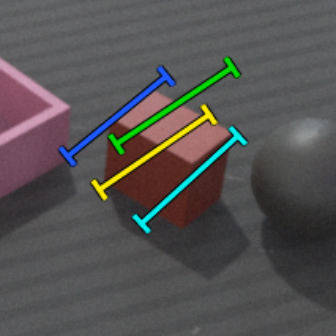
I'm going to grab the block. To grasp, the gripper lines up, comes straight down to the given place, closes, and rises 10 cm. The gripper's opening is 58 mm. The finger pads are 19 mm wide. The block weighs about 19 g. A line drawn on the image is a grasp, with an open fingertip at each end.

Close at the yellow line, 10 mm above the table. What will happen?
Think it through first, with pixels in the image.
Open fingertips: (99, 189) and (209, 114)
Way in: clear.
The fingers overlap it by 19 mm from their tips.
Width at the pads: 22 mm
Once gripped, the pads press on it head-on.
Weight: about 19 g
Center of mass: (165, 157), 9 mm horizontally from the middle of where it's gripped
The pads can hold that.
Answer: It's held firmly, and lifts cleanly.
